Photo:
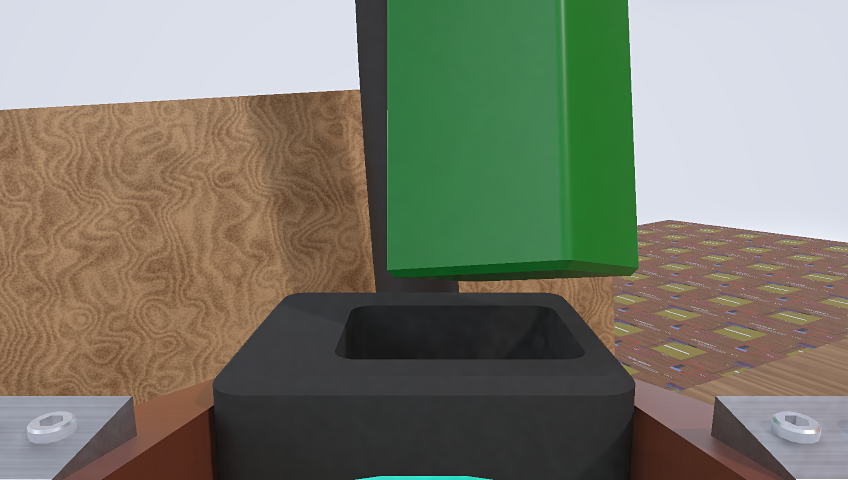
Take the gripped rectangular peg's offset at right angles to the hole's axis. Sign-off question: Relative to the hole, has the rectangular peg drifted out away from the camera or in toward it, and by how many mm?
In toward the camera, 2.2 mm

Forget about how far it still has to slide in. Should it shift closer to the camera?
No

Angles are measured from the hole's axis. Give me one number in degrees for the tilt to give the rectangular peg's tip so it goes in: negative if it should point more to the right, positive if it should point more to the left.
+2°

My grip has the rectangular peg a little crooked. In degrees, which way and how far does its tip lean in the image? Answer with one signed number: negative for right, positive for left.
-2°

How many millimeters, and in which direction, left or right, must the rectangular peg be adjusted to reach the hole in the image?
8.8 mm, left

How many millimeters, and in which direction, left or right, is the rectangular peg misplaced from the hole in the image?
8.8 mm, right

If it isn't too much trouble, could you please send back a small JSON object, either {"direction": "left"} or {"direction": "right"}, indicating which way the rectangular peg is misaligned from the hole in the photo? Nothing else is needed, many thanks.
{"direction": "right"}

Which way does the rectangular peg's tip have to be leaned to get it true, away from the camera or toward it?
Away

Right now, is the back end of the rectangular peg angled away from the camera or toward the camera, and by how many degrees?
Away from the camera, 16 degrees

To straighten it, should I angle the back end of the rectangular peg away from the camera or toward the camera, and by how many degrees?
Toward the camera, 16 degrees
